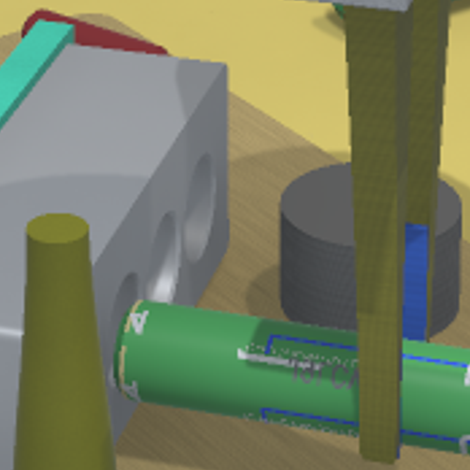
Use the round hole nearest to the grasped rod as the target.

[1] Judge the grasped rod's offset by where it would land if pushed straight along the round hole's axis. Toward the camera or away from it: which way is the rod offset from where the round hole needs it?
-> Toward

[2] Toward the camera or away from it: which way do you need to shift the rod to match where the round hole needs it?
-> Away

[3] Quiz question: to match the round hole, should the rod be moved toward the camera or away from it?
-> Away from it

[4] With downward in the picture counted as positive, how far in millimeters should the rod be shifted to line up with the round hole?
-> -3 mm

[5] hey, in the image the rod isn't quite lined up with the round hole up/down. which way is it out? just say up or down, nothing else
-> down

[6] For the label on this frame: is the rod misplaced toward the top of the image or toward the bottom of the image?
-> Bottom
